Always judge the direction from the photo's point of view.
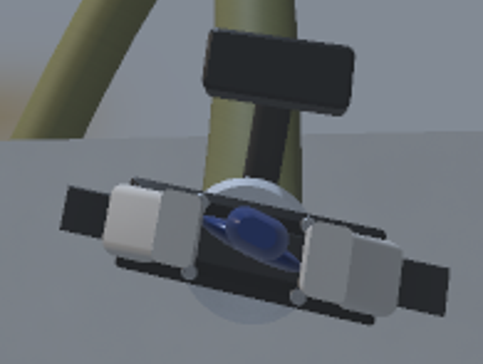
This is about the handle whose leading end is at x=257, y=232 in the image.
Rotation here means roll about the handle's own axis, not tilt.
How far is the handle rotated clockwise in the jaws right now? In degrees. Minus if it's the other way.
14
